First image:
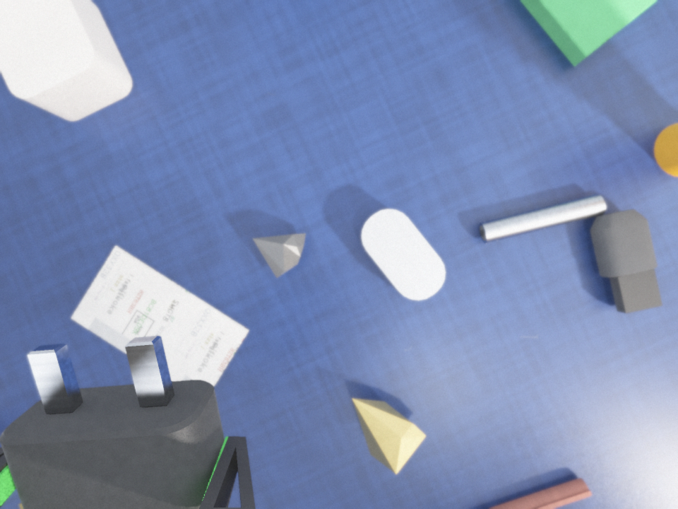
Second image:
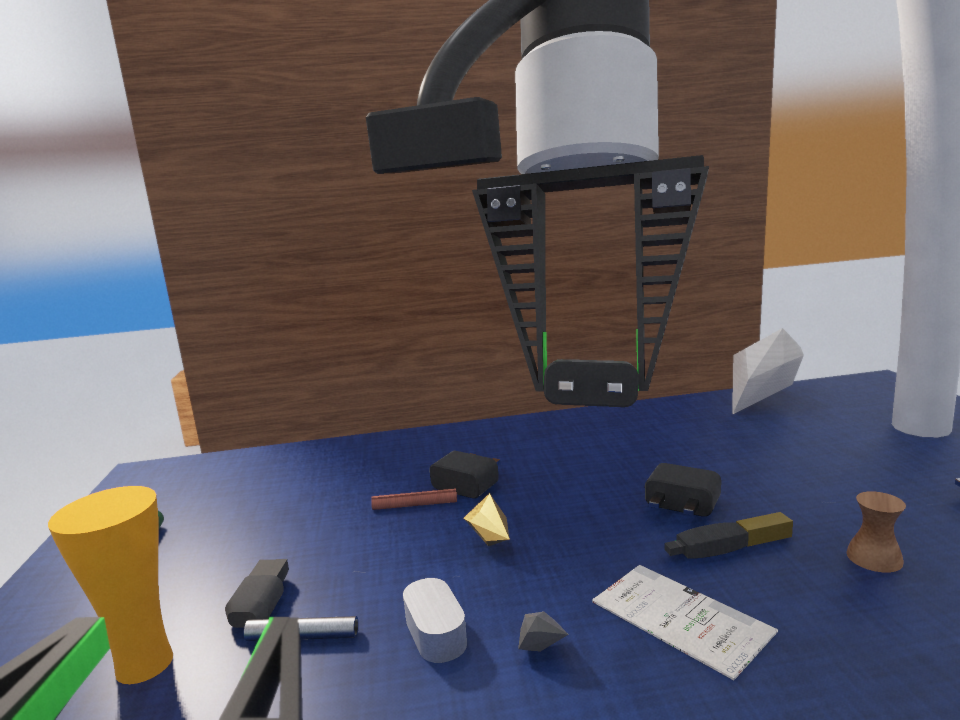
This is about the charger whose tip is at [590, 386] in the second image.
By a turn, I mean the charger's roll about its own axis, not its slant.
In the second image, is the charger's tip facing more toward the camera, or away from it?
Toward
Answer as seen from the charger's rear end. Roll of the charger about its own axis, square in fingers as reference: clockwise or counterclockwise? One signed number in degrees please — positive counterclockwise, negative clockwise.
3
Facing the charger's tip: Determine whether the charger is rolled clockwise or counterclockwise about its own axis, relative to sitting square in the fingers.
Clockwise
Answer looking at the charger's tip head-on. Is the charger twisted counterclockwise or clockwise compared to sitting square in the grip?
Clockwise
